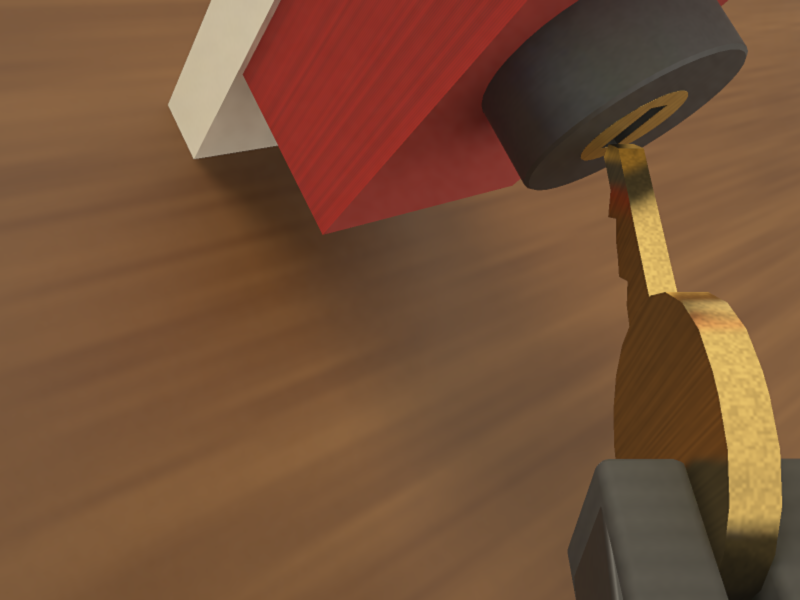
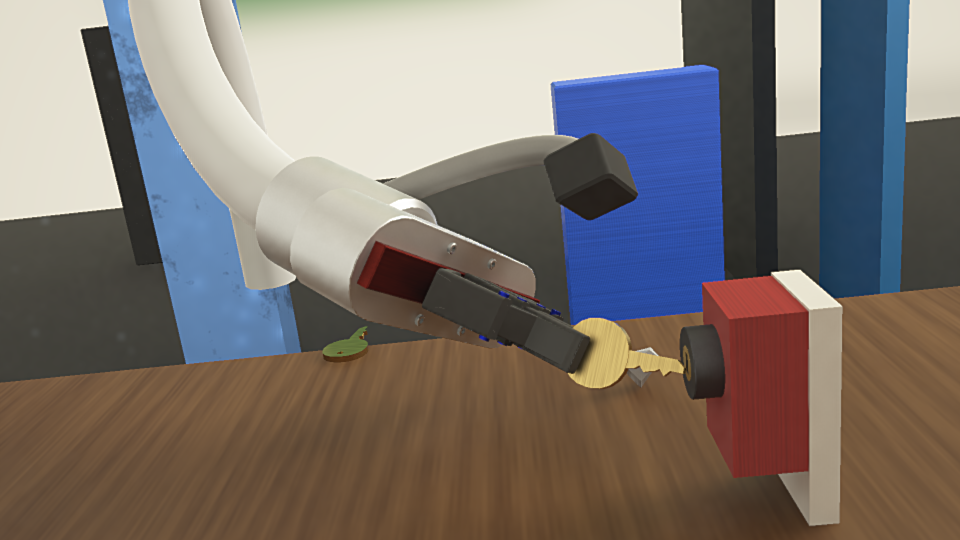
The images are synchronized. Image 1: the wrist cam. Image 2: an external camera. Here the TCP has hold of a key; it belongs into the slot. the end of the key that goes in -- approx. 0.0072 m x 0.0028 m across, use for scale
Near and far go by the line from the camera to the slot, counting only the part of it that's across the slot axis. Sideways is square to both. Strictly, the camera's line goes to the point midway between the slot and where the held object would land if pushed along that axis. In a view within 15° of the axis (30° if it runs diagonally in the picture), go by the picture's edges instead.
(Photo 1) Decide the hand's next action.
Swing the key's back end 13° to the right and 30° further from the camera, pivoting on its tip. Roll it 28° clockwise, as seen from its back end. Shift the key 3 mm to the right and 2 mm nearer to the camera. Then guide it straight in.
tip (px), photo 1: (618, 150)
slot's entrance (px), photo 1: (633, 126)
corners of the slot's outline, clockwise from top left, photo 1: (600, 148), (650, 107), (667, 104), (617, 144)
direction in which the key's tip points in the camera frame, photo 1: [-0.01, -0.86, 0.52]
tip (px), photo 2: (684, 371)
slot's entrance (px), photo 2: (687, 363)
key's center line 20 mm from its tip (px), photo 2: (634, 360)
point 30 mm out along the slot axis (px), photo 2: (606, 370)
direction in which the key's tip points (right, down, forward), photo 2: [0.83, 0.13, -0.54]
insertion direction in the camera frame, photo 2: [0.99, -0.10, -0.05]
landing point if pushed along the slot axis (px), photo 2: (687, 370)
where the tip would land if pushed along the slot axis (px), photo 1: (613, 142)
